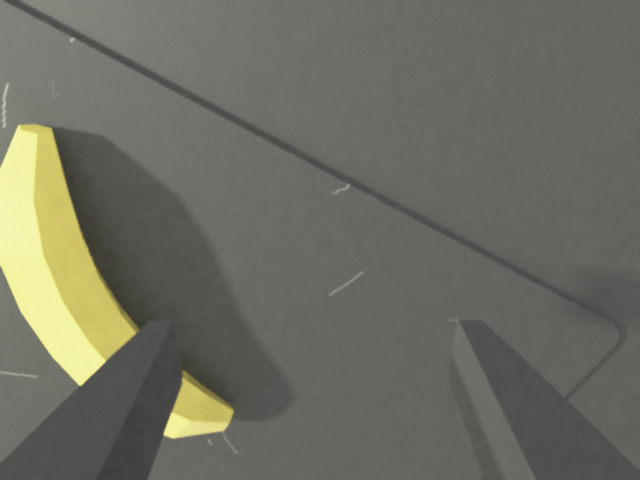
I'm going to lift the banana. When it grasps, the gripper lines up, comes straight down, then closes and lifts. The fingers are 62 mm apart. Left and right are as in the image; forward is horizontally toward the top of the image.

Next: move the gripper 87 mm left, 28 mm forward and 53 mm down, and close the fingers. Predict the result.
It's held firmly, and lifts cleanly.

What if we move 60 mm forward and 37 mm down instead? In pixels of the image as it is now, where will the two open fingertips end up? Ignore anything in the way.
(188, 54) and (441, 54)

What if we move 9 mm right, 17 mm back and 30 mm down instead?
(243, 331) and (450, 330)

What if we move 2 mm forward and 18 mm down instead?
(195, 300) and (435, 299)
